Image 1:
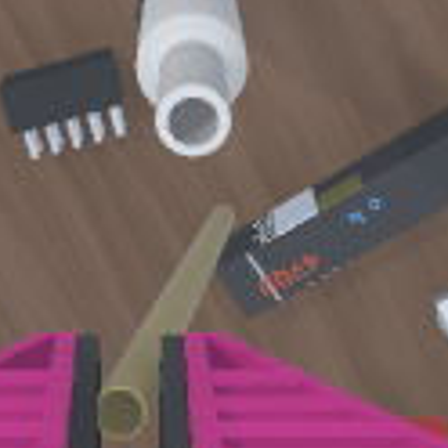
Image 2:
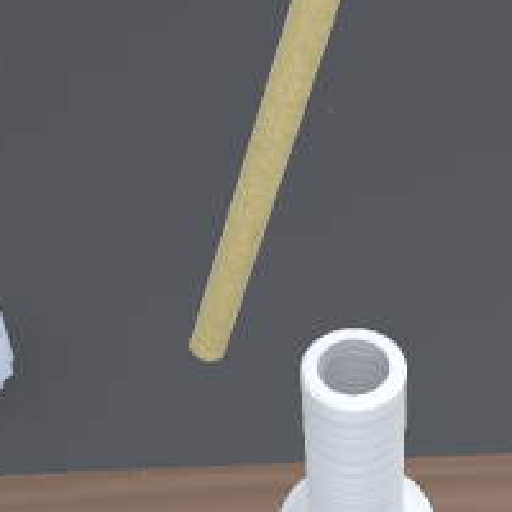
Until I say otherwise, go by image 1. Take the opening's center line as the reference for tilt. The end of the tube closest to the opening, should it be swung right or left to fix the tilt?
It should be swung left.

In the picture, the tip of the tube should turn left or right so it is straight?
left

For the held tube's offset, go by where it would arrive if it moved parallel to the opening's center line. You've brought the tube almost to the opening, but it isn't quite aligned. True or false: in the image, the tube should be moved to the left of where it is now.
True

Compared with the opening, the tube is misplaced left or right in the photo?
Right

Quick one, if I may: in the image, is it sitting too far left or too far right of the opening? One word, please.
right

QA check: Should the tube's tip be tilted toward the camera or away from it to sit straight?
The tip should be tilted 16° toward the camera.

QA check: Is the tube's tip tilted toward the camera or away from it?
The tip is tilted 16° away from the camera.

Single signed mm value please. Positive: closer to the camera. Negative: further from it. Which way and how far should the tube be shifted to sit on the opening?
18.4
